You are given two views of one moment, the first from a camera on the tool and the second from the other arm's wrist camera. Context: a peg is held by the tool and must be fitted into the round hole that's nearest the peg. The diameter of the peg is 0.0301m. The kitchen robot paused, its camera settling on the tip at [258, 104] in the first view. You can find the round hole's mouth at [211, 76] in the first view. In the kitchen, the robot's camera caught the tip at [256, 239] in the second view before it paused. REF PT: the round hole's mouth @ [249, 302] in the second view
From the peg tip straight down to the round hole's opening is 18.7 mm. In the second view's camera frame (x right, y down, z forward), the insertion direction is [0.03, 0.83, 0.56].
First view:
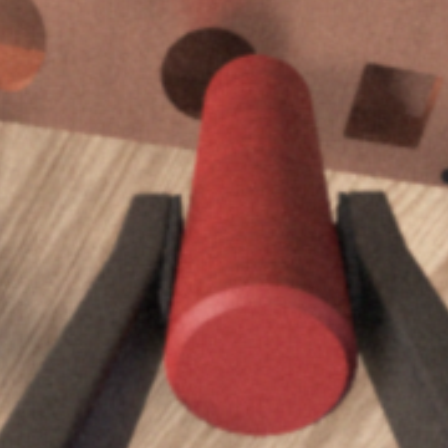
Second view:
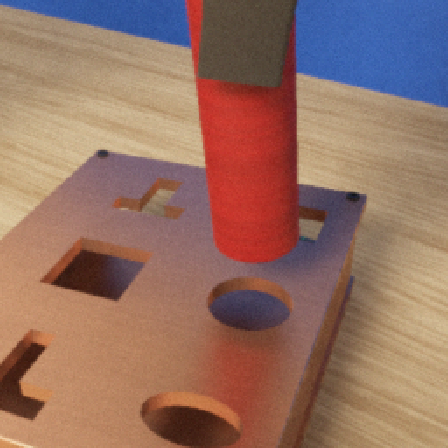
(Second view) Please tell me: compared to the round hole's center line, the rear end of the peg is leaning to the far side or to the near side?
Near side

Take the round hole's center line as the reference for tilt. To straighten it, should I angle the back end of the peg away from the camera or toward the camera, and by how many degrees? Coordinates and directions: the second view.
Away from the camera, 5.1 degrees

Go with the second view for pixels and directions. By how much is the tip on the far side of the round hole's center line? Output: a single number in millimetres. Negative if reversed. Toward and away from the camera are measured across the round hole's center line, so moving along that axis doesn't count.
+12

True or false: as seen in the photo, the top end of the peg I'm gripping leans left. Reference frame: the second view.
True

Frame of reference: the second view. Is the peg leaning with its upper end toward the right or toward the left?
Its upper end is leaning toward the left.

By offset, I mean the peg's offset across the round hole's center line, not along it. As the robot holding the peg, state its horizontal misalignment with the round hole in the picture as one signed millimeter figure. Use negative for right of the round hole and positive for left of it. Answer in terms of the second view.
-1 mm
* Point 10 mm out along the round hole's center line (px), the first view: [213, 90]
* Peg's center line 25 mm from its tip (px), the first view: [258, 139]
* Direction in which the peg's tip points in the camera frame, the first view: [-0.02, -0.49, 0.87]
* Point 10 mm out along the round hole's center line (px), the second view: [251, 280]
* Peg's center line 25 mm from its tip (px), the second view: [252, 181]
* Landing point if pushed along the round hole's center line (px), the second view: [254, 282]
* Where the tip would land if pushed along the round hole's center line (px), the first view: [252, 77]

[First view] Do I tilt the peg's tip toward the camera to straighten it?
Yes.
